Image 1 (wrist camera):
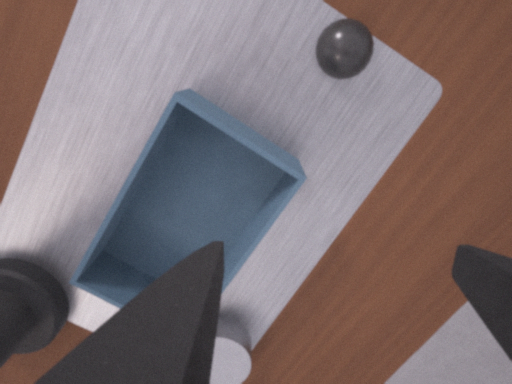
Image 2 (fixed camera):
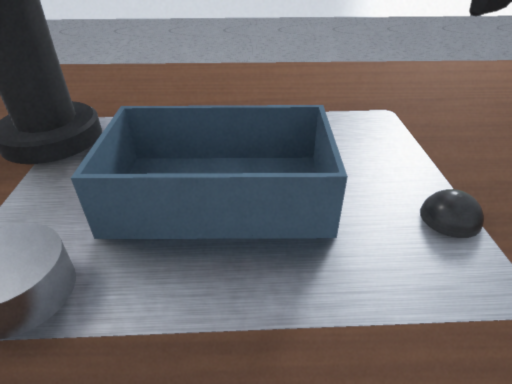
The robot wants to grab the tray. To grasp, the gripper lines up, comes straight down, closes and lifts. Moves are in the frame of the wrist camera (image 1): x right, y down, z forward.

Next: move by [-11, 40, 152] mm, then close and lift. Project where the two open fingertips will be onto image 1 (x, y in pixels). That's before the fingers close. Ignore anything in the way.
[227, 271] and [338, 272]

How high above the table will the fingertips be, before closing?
14 mm

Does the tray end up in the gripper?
No

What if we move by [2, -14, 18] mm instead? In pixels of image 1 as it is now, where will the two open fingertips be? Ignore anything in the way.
[231, 218] and [435, 220]

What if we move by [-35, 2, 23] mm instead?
[154, 250] and [351, 253]

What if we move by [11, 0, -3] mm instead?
[252, 257] and [487, 261]

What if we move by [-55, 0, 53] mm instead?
[133, 238] and [299, 241]
